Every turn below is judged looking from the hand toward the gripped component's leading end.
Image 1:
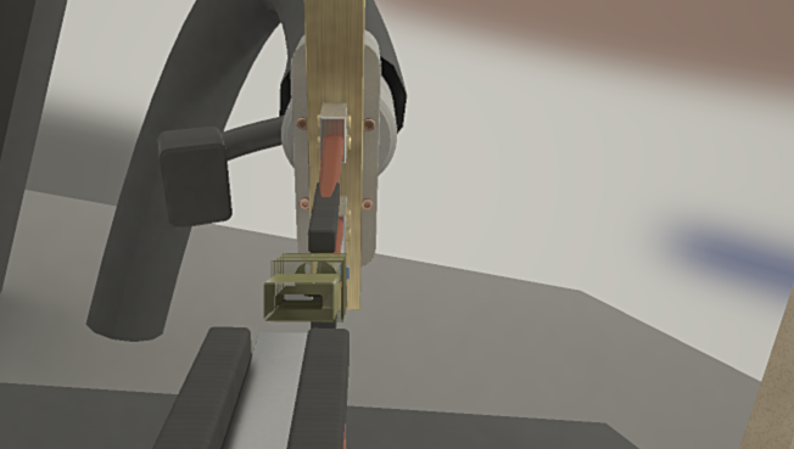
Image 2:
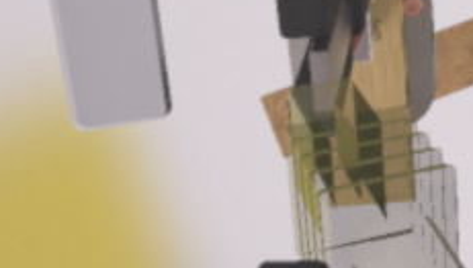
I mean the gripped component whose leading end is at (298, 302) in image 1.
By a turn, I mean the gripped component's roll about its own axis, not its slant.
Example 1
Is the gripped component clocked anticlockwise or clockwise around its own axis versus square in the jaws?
Clockwise
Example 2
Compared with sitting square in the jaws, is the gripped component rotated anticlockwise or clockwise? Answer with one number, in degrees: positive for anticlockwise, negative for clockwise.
-2
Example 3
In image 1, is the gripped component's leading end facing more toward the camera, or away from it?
Toward
